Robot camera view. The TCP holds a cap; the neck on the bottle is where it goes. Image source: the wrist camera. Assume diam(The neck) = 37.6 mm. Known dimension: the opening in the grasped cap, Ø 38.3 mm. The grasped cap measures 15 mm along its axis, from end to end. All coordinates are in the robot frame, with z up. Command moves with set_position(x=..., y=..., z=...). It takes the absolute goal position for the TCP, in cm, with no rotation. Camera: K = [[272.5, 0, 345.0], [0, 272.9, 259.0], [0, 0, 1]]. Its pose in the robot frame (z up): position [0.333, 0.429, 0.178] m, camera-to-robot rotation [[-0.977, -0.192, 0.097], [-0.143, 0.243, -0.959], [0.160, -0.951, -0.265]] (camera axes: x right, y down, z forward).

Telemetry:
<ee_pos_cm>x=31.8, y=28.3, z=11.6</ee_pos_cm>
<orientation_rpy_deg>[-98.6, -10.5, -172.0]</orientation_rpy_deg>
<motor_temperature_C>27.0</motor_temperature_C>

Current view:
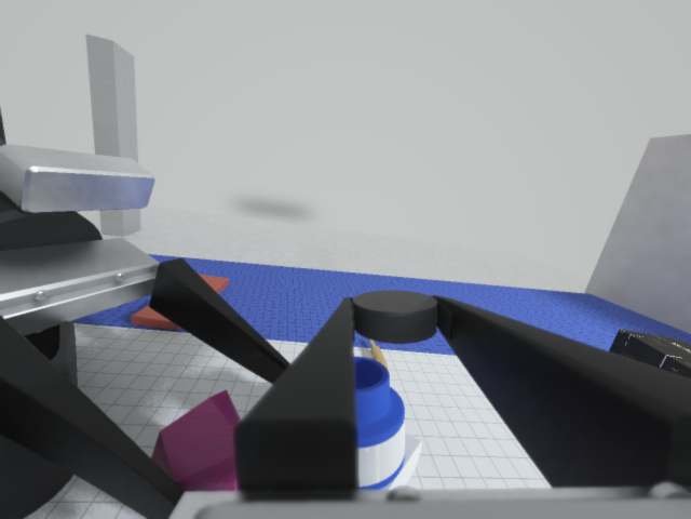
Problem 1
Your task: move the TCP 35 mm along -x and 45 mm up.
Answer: set_position(x=28.3, y=28.3, z=16.1)
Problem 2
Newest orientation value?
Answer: [-98.6, -10.5, -172.0]
